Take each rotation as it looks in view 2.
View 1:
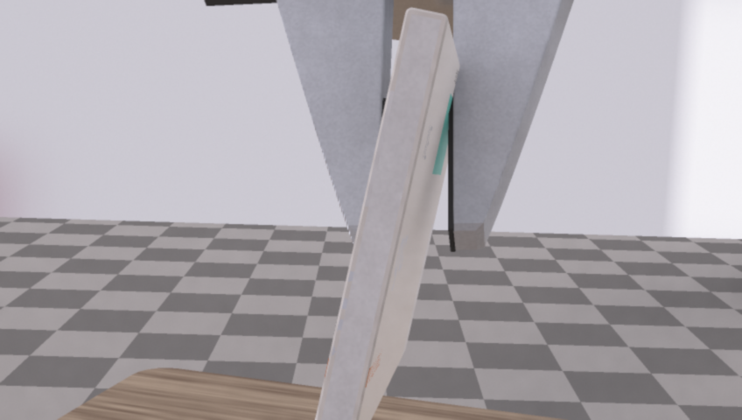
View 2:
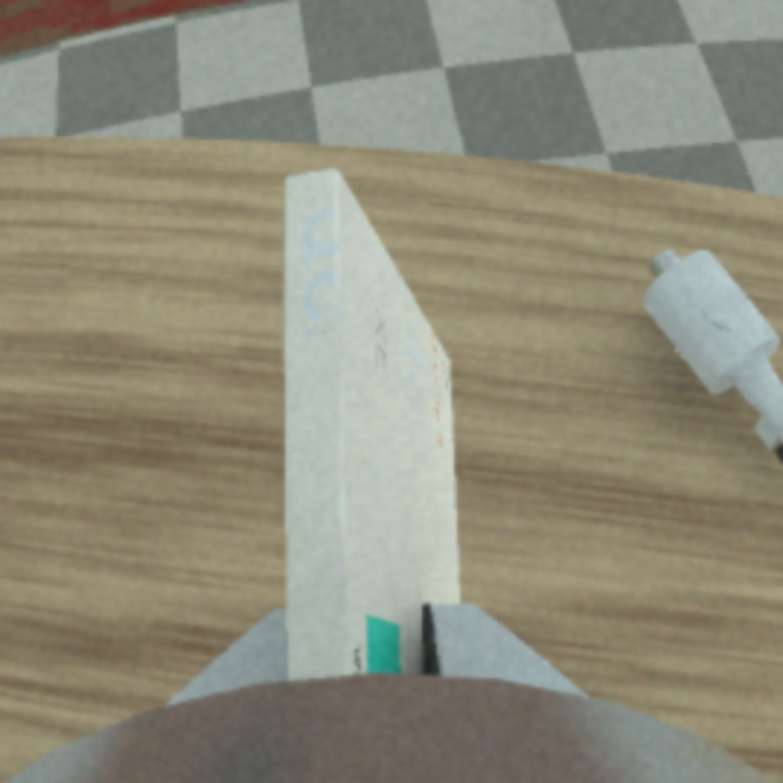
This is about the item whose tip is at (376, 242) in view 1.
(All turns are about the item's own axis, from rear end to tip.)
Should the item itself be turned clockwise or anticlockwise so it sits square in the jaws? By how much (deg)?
14° clockwise
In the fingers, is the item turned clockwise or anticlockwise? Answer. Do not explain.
Anticlockwise
